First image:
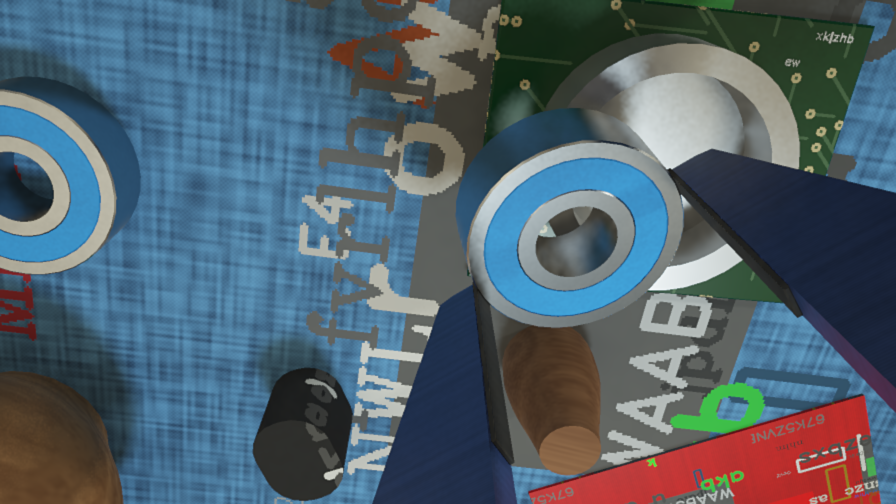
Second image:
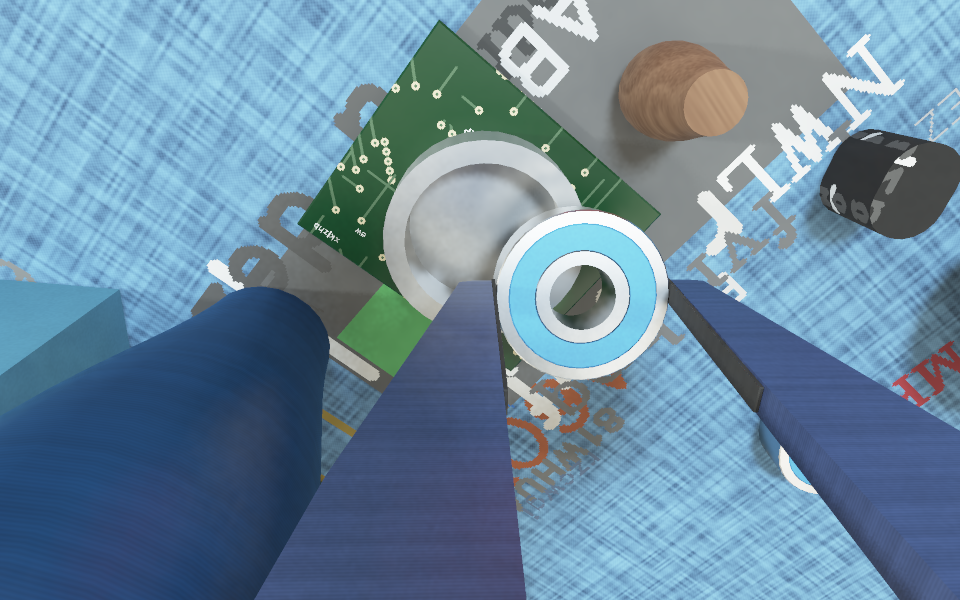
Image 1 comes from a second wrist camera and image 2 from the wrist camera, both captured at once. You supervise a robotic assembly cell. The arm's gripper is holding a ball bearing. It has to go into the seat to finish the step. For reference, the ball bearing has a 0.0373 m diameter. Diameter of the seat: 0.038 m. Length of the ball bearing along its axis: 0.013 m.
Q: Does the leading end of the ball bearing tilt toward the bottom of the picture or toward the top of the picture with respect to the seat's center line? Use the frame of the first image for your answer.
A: Up
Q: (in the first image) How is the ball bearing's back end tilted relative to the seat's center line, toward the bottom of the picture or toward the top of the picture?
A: Down
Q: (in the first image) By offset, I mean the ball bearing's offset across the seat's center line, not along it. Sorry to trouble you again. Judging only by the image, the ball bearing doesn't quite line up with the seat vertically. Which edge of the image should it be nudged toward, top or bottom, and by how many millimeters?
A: Top, 3.7 mm
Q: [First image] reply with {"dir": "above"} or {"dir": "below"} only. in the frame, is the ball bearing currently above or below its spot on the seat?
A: {"dir": "below"}
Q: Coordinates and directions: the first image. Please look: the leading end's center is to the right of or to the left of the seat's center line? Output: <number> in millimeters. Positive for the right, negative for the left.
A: -21.8
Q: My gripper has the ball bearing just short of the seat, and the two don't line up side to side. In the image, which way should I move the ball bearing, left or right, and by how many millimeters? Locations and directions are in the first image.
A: Right, 21.8 mm
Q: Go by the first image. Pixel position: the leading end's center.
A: (556, 204)
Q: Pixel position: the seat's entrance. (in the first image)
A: (669, 175)
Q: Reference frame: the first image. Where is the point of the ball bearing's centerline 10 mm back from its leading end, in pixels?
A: (571, 233)
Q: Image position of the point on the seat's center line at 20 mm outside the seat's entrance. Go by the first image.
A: (707, 213)
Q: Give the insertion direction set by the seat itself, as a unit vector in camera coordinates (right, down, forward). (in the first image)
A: [-0.02, -0.40, 0.91]
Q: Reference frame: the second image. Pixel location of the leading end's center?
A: (572, 286)
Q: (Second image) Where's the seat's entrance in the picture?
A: (485, 244)
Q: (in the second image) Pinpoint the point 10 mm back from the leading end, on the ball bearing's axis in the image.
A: (580, 295)
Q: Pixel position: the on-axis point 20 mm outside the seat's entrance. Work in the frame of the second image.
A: (488, 276)
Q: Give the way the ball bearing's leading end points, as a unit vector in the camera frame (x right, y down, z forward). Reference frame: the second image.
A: [-0.02, -0.21, 0.98]
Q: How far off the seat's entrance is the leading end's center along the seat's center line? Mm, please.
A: 5.1 mm
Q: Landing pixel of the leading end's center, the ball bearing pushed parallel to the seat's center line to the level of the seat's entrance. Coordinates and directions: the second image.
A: (568, 278)
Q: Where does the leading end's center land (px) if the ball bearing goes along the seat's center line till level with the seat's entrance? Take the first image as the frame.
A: (552, 195)
